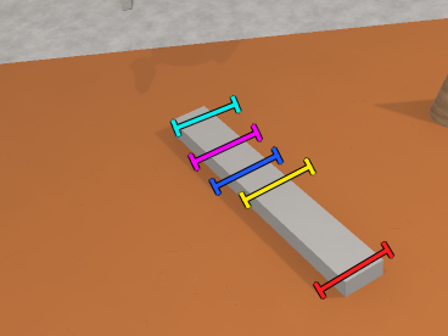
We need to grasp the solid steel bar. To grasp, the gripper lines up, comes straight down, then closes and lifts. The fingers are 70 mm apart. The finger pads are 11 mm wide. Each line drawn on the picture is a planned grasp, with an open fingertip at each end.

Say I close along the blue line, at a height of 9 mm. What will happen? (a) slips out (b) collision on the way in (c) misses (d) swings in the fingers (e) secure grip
d
